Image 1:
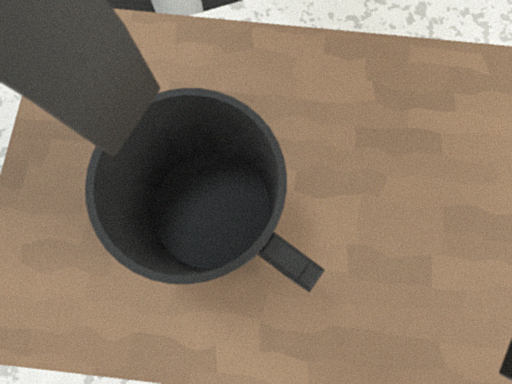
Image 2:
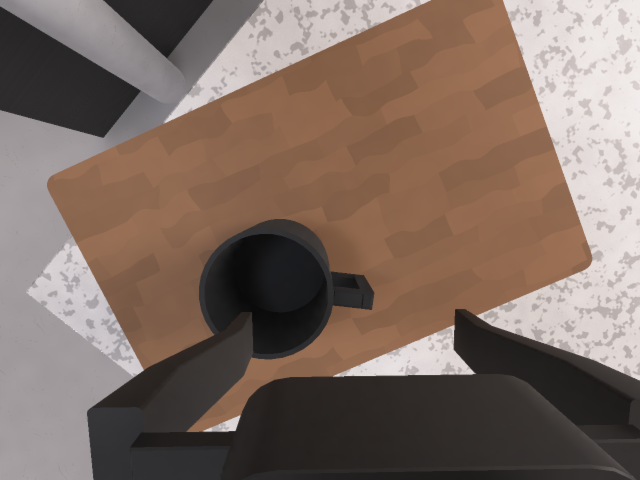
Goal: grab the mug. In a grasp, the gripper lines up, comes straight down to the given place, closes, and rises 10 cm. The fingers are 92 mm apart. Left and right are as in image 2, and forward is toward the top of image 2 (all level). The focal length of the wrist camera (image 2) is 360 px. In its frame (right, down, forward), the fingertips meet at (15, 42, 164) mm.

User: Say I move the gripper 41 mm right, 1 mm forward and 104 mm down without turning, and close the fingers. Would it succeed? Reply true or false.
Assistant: false
